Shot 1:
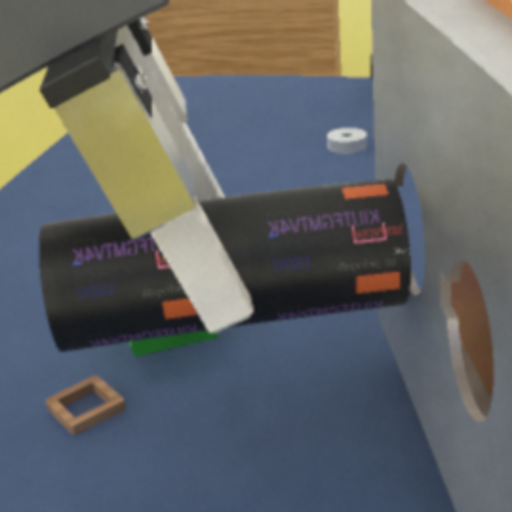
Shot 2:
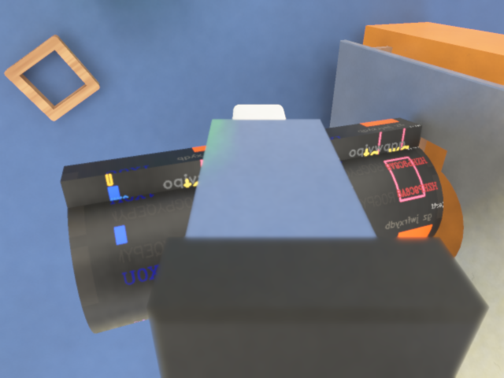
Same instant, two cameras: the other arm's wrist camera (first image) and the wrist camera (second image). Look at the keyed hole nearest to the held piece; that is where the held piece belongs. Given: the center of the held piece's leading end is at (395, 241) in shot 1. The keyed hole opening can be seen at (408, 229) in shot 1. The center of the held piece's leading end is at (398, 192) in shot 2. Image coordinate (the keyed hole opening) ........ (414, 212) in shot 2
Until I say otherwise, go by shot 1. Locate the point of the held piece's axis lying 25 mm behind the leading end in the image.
(316, 250)
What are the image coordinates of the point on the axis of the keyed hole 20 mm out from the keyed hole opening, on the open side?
(343, 235)
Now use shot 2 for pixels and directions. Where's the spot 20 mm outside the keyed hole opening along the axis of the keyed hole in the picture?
(367, 223)
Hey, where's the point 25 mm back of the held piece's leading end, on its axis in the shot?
(339, 205)
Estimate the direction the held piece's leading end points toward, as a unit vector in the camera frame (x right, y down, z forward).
[0.94, -0.17, 0.29]
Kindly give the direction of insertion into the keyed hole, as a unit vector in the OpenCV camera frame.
[0.94, -0.17, 0.29]
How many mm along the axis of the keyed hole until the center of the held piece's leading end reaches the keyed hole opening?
2.7 mm
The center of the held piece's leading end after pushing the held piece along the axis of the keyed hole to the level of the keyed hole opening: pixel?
(404, 191)
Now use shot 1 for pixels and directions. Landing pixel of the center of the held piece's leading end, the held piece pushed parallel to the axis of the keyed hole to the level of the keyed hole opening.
(404, 240)
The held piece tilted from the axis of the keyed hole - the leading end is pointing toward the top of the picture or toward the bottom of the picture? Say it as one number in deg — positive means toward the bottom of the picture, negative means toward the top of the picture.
0
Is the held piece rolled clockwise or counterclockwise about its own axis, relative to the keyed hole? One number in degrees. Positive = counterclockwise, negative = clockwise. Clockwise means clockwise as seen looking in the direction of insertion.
5
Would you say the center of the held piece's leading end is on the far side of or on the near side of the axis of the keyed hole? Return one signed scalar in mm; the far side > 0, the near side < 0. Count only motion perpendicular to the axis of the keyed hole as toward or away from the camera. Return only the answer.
7.7
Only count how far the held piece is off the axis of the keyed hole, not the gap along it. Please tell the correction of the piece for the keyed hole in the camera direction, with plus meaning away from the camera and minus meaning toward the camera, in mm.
-7.7 mm
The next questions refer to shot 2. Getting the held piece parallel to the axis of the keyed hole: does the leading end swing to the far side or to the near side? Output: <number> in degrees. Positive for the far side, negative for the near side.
0
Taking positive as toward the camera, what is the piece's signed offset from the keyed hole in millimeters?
-1.7 mm
